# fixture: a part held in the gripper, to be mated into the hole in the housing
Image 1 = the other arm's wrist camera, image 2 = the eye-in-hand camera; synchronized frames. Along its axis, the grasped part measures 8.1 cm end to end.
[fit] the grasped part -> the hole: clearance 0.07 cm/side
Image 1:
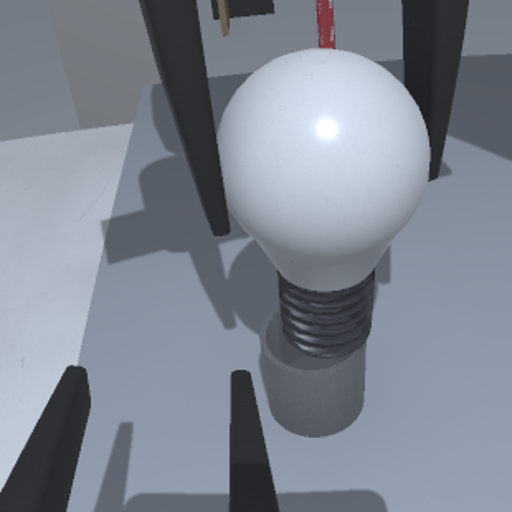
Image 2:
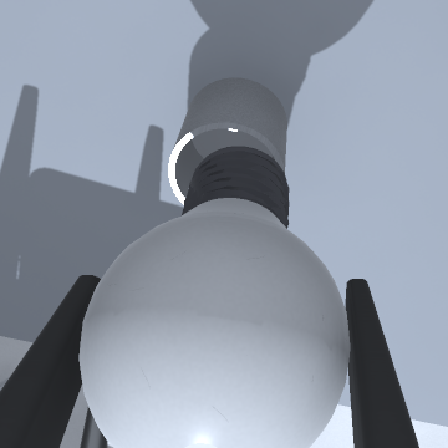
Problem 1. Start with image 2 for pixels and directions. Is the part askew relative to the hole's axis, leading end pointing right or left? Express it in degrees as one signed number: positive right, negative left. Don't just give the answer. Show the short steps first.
Leading end at (240, 186)
50 mm back along its center line: (221, 320)
If it were straight, that would be at (218, 319)
The difference has a component of 3.1 px right
At about 5.15 px/mm, that's 3.1 / 5.15 = 0.6 mm
Its rear end leans asin(0.6 / 50) = 1° that way, so its leading end points left
Final answer: -1
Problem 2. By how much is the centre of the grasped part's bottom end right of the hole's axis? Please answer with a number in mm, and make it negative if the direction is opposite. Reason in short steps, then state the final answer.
Leading end at (240, 186), hole at (226, 175)
Gap along the axis ≈ 3.1 mm
Pushed straight in, it lands at (241, 180)
Its miss has a component of 15.3 px right
Scale that way ≈ 3.79 px/mm
Offset = 15.3 / 3.79 = 4.0 mm
Final answer: 4.0
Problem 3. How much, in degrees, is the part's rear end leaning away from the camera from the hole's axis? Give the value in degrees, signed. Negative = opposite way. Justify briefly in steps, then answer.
Leading end at (240, 186)
50 mm back along its center line: (221, 320)
If it were straight, that would be at (218, 319)
The difference has a component of 0.0 px towards the camera
At about 3.91 px/mm, that's 0.0 / 3.91 = 0.0 mm
Its rear end leans asin(0.0 / 50) = 0° that way
Final answer: 0
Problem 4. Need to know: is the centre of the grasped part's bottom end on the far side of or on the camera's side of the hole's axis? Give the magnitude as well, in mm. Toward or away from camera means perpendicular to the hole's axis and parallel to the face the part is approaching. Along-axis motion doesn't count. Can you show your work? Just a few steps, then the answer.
Image 2: leading end at (240, 186), hole at (226, 175)
Image 1: leading end at (327, 326), hole at (312, 333)
Let g be the gap along the axis, d the offset away from image 2's camera, and s the offset to the right in image 2
s ≈ 4.1 mm
In image 2 it looks 2.3 mm out along the axis: 0.51 g + 0.86 d - 0.02 s = 2.3
In image 1 it looks 1.7 mm out along the axis: 0.68 g - 0.73 d + 0.09 s = 1.7
Solving: g = 3.0 mm, d = 1.0 mm
Final answer: 1.0 mm to the far side
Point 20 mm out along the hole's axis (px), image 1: (310, 282)
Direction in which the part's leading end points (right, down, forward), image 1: [0.11, 0.77, 0.63]
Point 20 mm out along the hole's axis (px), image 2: (218, 217)
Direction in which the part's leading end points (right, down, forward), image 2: [-0.01, -0.47, 0.88]
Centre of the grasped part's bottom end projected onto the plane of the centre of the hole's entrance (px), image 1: (327, 333)
